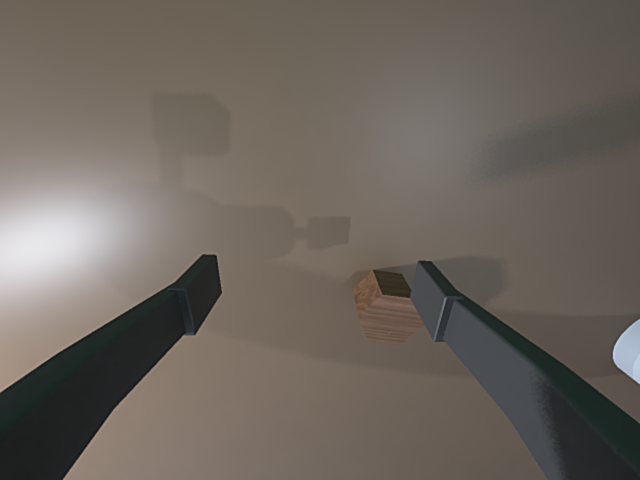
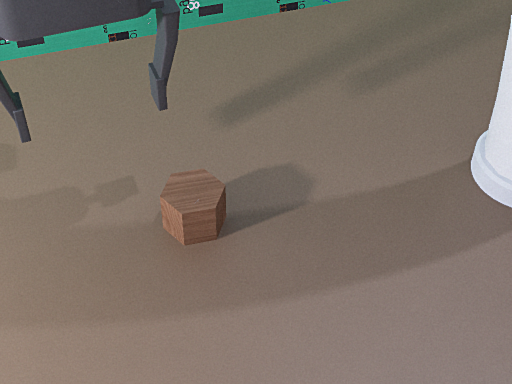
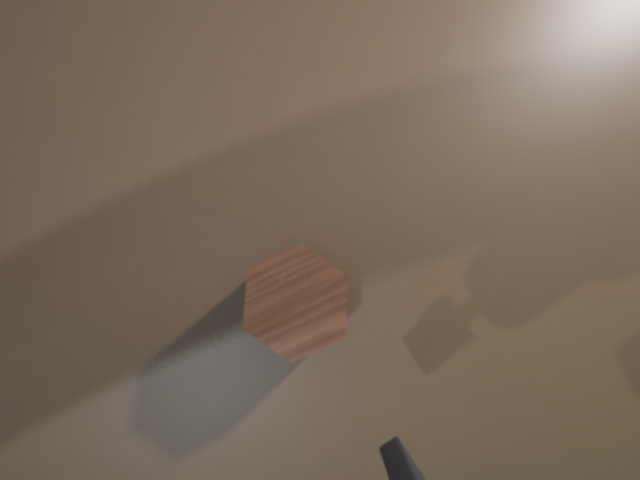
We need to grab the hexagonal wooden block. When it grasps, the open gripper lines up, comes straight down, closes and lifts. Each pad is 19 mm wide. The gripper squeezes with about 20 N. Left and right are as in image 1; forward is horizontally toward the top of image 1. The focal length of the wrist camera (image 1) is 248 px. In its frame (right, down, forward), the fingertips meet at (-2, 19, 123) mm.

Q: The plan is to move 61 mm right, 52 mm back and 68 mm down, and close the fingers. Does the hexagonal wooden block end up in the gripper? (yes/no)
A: yes

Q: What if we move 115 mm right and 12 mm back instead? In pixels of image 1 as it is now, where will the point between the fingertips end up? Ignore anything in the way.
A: (540, 297)

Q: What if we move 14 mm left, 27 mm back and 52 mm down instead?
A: (299, 272)
